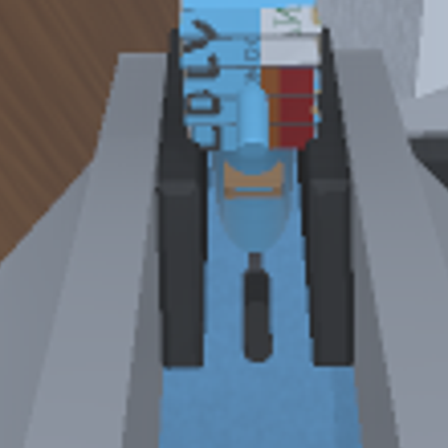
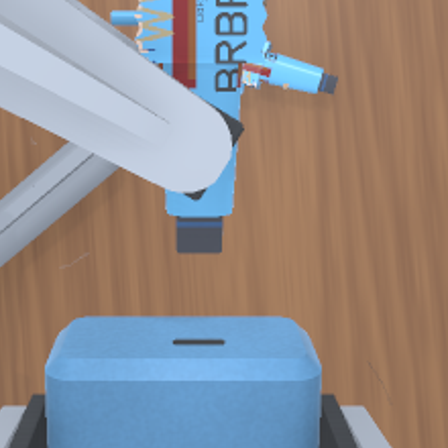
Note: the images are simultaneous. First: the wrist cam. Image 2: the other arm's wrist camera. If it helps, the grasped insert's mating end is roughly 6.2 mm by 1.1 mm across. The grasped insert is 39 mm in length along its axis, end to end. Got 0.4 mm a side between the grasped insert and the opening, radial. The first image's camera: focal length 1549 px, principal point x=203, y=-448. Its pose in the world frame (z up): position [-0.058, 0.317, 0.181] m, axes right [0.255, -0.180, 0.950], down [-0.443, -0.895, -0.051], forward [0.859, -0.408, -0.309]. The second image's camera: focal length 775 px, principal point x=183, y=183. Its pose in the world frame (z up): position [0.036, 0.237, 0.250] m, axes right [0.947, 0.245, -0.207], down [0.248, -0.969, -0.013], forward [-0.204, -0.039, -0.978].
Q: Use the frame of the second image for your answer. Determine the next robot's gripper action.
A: It's lined up and straight, so guide it straight in.
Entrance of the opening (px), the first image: x=256, y=314
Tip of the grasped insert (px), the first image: x=254, y=231
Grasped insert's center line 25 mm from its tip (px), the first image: x=249, y=35
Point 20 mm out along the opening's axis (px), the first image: x=253, y=182
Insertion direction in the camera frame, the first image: [0.03, 0.78, 0.63]
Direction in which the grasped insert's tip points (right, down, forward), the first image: [0.03, 0.78, 0.63]
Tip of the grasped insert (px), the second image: x=199, y=252
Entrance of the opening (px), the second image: x=198, y=342
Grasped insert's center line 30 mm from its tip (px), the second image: x=200, y=27
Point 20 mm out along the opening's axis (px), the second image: x=199, y=201
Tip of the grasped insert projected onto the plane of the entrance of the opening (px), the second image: x=198, y=342
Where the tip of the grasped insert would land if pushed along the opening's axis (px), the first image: x=256, y=314
